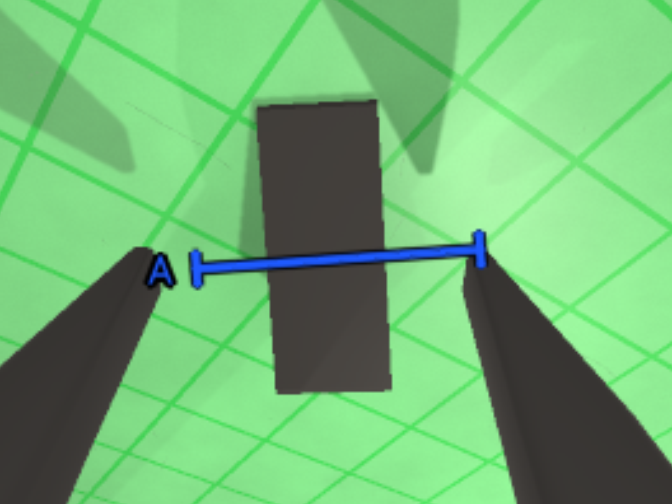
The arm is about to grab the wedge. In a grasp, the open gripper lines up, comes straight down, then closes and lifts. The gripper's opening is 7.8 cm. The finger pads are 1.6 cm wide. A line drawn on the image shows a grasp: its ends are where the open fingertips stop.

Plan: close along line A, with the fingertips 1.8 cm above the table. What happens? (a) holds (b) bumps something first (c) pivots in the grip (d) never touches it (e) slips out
a
